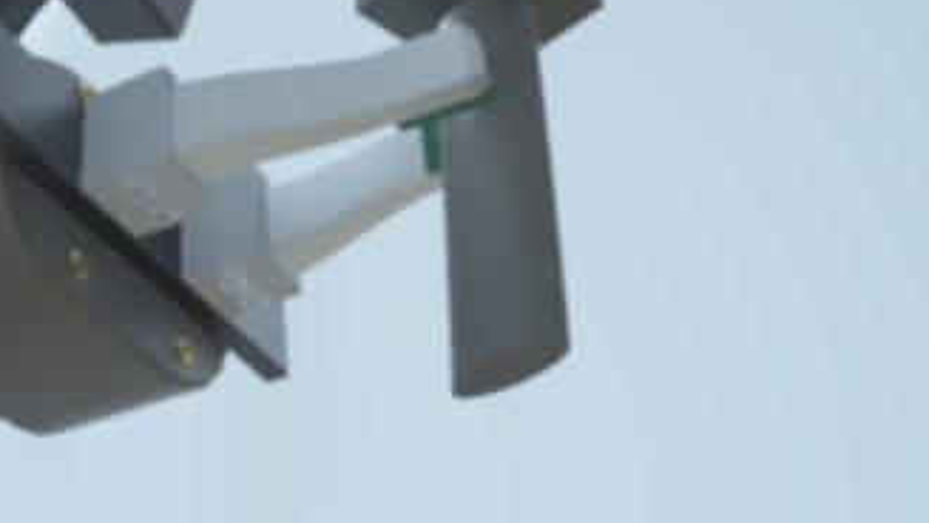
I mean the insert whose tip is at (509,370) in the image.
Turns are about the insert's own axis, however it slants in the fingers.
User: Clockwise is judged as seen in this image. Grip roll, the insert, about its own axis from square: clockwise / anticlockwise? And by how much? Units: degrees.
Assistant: anticlockwise, 25°

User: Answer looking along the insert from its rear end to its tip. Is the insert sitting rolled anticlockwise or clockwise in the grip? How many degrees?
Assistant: clockwise, 25°

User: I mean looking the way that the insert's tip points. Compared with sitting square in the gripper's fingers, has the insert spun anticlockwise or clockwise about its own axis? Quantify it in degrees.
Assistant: clockwise, 25°

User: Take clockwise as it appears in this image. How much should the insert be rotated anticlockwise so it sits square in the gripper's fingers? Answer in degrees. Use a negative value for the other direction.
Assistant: -25
